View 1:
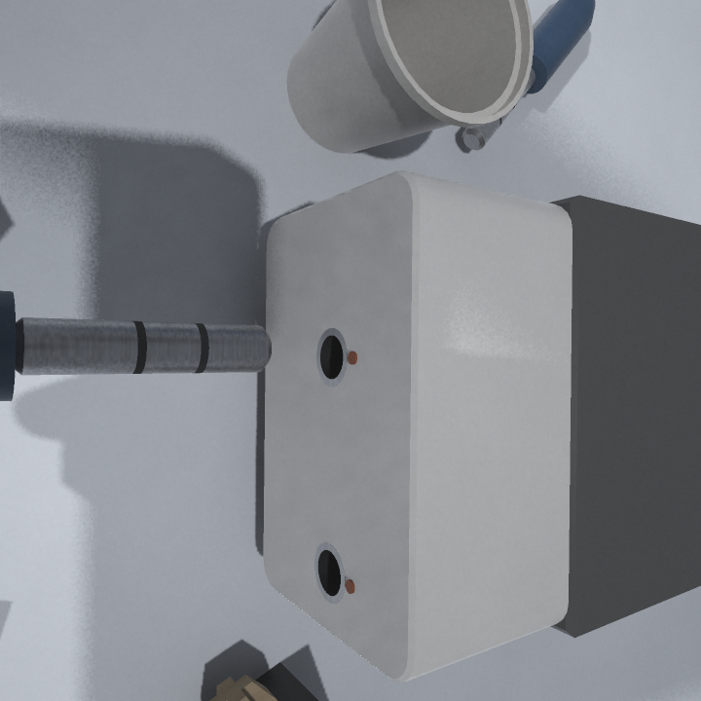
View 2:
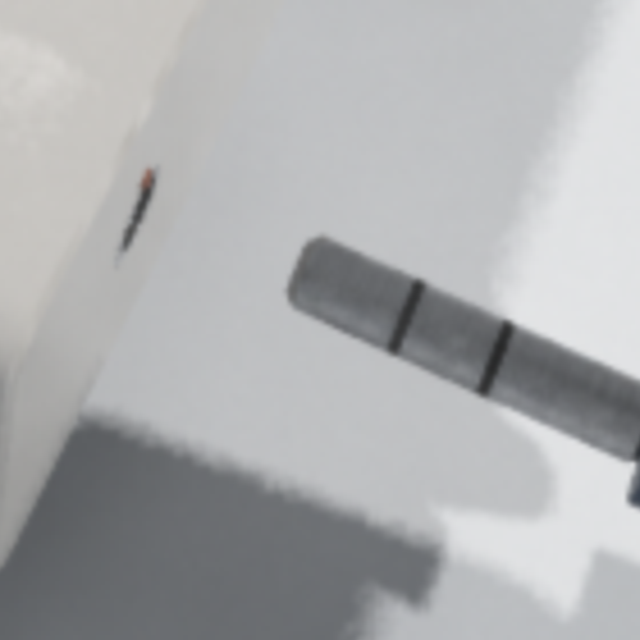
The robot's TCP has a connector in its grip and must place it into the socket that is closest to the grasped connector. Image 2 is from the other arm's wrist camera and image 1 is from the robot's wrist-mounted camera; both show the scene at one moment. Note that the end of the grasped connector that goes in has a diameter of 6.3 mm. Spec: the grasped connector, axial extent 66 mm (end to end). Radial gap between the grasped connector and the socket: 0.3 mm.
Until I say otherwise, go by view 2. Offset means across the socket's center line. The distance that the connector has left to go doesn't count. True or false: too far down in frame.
False
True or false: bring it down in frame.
True
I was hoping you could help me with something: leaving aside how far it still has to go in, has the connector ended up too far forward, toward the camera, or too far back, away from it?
forward
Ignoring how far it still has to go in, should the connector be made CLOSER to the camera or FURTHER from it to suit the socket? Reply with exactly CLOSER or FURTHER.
FURTHER
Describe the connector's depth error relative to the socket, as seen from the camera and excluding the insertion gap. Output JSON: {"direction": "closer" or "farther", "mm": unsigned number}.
{"direction": "closer", "mm": 5}
